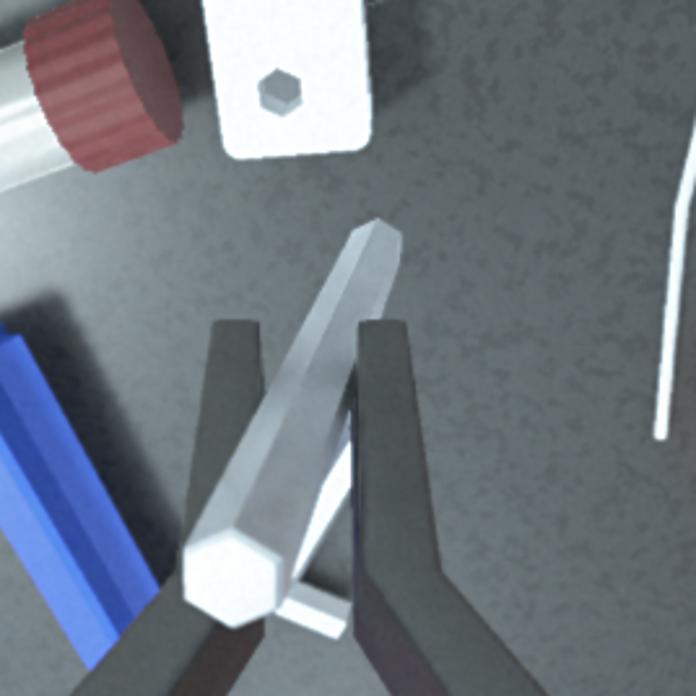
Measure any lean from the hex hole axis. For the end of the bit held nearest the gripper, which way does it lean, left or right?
left

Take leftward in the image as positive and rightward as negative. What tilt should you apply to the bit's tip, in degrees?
6°

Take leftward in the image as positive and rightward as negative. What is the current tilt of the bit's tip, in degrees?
-6°

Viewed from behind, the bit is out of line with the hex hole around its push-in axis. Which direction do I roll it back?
Counterclockwise

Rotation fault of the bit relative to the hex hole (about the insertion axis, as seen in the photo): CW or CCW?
CW

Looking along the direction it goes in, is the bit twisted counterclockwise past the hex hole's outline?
No.

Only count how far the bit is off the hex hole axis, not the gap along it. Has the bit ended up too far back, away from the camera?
Yes

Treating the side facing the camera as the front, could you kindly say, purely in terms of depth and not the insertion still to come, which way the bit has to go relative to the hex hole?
Toward the front

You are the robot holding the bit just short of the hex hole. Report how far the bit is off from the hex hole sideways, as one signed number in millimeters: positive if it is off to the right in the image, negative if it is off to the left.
+17.1 mm

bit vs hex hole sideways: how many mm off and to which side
17.1 mm, right

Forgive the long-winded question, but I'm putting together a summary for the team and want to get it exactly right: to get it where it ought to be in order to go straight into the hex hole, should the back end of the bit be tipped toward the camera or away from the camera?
Away

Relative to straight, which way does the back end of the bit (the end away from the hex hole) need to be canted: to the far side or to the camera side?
Far side

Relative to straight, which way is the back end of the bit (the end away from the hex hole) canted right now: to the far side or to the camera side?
Camera side
